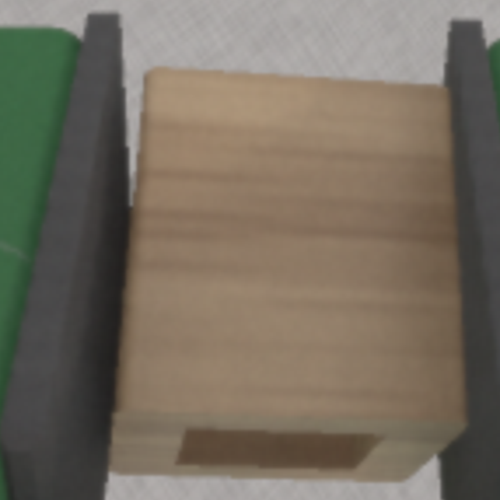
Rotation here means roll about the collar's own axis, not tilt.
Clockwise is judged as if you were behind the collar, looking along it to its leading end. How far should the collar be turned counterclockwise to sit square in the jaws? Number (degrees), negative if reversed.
+6
